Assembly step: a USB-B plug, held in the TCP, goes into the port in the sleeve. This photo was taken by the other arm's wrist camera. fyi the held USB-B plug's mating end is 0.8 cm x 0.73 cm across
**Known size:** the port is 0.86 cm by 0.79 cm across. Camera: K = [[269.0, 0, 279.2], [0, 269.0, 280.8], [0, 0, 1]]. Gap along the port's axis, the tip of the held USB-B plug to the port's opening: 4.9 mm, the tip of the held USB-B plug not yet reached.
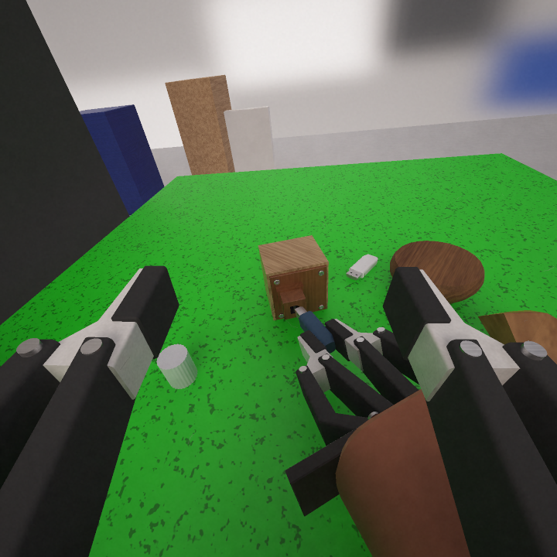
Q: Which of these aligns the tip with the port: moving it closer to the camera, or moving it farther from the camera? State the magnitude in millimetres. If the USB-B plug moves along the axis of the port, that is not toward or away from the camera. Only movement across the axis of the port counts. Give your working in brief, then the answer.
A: Tip at [299, 310], port at [295, 309]
Gap along the axis ≈ 4.9 mm
Pushed straight in, it lands at [297, 306]
Its miss has a component of 1.7 px closer to the camera
Scale that way ≈ 0.85 px/mm
Offset = 1.7 / 0.85 = 2.0 mm
Answer: 2.0 mm farther
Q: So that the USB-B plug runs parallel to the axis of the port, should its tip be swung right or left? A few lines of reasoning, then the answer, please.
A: Tip at [299, 310]
30 mm back along its center line: [317, 333]
If it were straight, that would be at [309, 339]
The difference has a component of 9.4 px right
At about 1.38 px/mm, that's 9.4 / 1.38 = 6.8 mm
Its back end leans asin(6.8 / 30) = 13° that way, so its tip points left
Answer: Right
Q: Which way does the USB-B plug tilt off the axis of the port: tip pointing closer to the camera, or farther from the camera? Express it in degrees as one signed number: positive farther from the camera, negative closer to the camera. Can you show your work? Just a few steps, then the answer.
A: Tip at [299, 310]
30 mm back along its center line: [317, 333]
If it were straight, that would be at [309, 339]
The difference has a component of 1.9 px closer to the camera
At about 0.87 px/mm, that's 1.9 / 0.87 = 2.2 mm
Its back end leans asin(2.2 / 30) = 4° that way, so its tip points farther from the camera
Answer: 4
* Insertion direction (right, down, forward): [-0.20, -0.60, 0.78]
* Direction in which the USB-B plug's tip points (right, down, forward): [-0.39, -0.45, 0.81]
